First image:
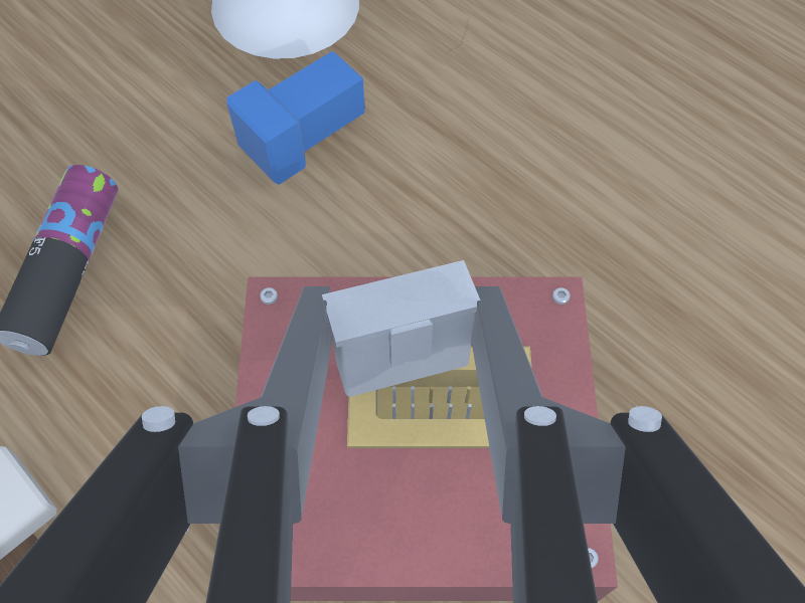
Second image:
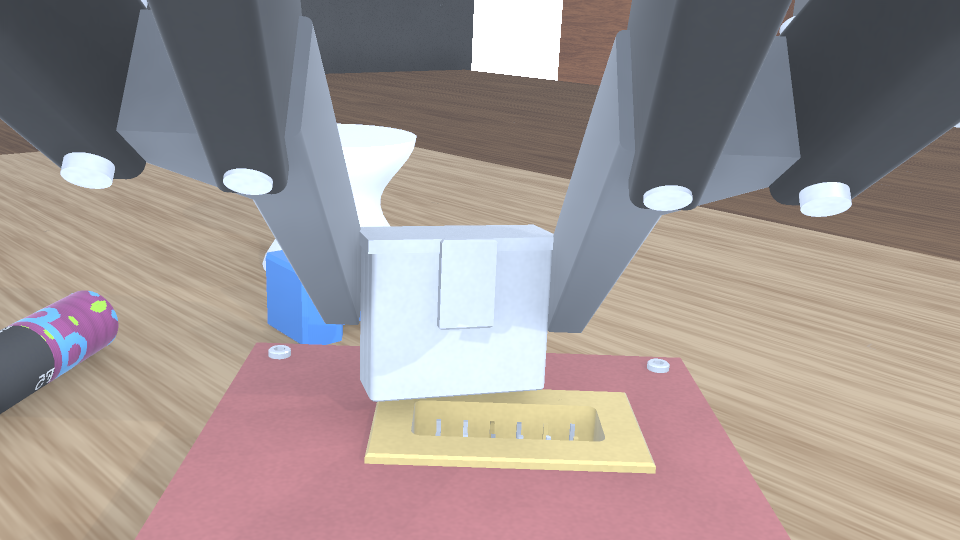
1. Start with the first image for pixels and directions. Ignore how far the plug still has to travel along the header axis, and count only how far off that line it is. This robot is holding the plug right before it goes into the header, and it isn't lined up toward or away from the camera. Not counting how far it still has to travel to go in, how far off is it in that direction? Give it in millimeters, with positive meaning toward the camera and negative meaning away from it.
-6.3 mm

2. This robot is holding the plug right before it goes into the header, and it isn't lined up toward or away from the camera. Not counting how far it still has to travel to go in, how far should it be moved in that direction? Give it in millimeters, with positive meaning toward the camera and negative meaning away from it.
+6.3 mm

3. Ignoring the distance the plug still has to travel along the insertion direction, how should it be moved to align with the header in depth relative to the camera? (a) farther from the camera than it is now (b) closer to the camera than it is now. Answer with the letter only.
b

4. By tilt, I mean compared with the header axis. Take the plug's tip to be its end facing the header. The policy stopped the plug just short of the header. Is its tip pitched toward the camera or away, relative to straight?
Its tip is pitched toward the camera.

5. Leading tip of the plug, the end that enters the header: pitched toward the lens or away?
Toward the lens

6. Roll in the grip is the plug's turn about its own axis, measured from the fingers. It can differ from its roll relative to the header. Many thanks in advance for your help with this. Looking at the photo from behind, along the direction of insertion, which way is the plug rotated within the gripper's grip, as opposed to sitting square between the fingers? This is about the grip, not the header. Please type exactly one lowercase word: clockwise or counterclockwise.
counterclockwise

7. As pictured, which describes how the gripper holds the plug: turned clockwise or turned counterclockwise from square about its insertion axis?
It's held turned counterclockwise from square.

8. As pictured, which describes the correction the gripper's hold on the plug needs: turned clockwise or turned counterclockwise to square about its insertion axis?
It needs to be turned clockwise.

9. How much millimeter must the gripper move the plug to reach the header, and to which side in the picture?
9.1 mm to the right

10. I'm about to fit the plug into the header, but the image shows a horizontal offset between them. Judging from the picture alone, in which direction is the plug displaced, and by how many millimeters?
Left, 9.1 mm.

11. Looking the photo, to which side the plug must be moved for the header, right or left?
Right

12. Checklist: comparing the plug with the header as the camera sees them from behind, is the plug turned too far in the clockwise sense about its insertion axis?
No
